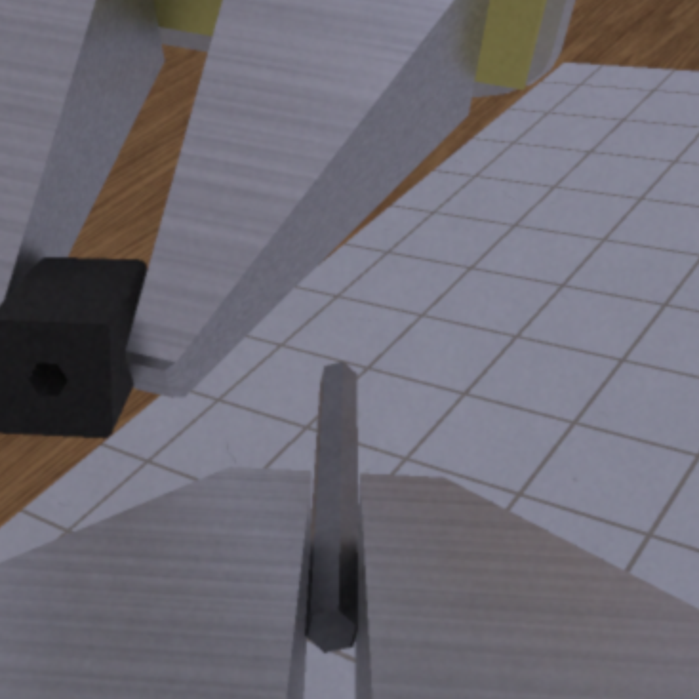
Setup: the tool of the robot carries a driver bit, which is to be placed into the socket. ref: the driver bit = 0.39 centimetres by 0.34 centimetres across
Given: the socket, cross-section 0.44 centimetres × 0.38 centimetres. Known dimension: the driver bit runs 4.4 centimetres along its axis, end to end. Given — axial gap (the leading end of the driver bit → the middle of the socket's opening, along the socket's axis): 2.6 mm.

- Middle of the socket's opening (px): [48, 379]
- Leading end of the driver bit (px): [338, 377]
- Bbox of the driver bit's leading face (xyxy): [320, 360, 356, 394]
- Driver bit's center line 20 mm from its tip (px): [336, 466]
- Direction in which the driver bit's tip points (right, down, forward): [0.11, -0.28, 0.95]
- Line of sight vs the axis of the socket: 27°
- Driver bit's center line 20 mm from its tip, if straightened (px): [335, 466]
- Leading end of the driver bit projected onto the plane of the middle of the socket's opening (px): [338, 368]
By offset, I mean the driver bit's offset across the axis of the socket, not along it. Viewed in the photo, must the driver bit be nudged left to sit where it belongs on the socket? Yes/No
Yes
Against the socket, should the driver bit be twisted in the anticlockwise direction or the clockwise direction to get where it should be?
clockwise
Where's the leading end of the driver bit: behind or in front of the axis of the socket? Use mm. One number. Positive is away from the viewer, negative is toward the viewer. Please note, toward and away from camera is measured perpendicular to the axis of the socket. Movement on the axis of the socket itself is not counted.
-12.2
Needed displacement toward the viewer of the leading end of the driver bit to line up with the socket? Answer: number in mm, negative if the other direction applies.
-12.2
